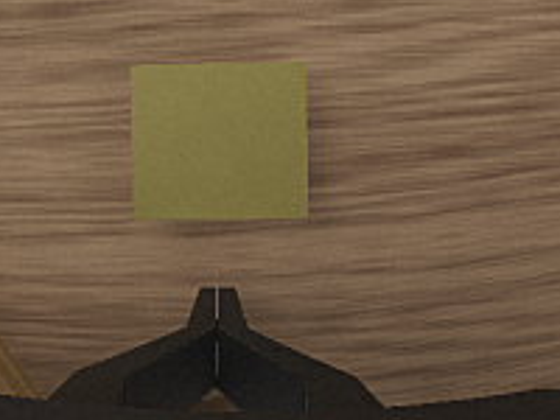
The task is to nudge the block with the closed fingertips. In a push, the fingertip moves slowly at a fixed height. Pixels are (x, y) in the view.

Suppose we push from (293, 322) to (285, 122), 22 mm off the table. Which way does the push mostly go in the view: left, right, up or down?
up

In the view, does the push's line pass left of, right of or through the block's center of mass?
Right of it

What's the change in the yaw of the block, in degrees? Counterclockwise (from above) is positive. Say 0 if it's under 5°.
46
